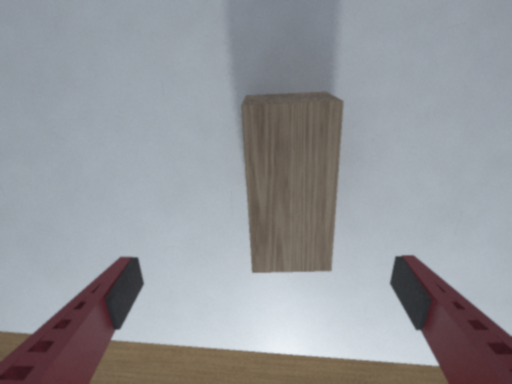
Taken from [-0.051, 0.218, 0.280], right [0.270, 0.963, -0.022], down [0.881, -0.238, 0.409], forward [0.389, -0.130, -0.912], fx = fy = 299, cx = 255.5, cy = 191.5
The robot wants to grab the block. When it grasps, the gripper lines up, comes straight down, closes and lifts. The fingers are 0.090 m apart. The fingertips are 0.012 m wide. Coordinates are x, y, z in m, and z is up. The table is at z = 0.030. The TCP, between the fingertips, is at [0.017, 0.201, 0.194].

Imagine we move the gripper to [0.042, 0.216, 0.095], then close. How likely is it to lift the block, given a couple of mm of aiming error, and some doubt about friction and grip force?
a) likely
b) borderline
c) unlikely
c
